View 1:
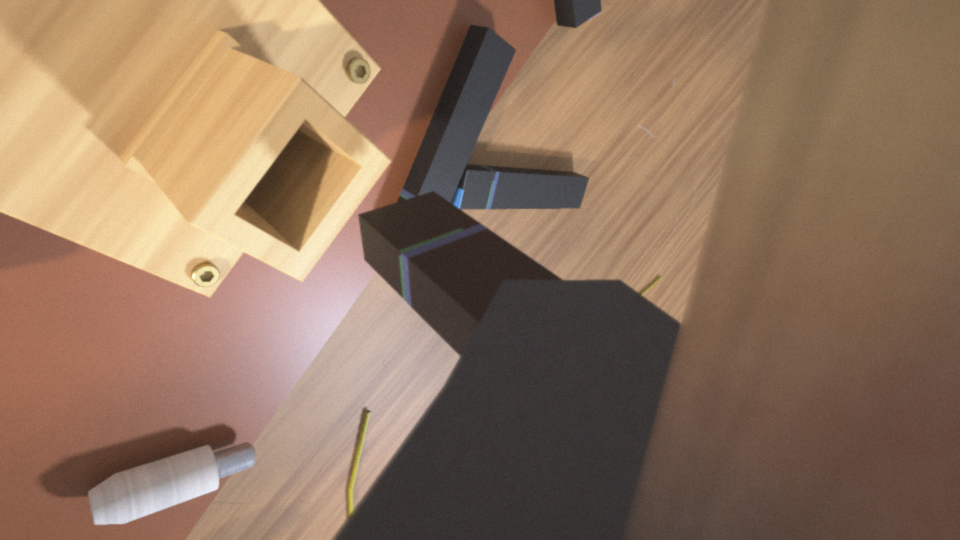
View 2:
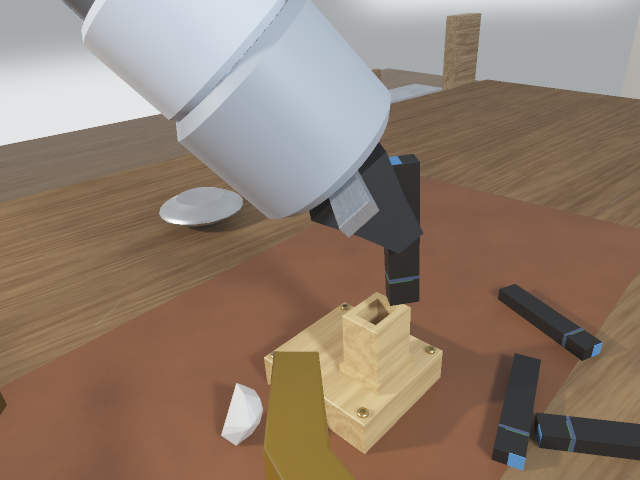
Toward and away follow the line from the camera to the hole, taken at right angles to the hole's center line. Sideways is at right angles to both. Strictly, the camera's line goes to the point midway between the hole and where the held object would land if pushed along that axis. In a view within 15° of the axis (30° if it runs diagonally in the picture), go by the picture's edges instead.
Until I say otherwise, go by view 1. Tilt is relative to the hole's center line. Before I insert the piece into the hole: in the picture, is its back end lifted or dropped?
Dropped

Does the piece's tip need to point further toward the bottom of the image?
Yes

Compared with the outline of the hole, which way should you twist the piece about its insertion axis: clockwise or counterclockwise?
Twist it counterclockwise.

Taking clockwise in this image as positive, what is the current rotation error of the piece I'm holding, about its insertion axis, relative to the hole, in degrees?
+40°

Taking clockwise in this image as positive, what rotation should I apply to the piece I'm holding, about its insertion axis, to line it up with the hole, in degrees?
-40°

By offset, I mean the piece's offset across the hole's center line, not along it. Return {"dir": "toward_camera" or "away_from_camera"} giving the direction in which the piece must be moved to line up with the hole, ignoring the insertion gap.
{"dir": "toward_camera"}

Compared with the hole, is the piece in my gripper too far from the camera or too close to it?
It's too far from the camera.
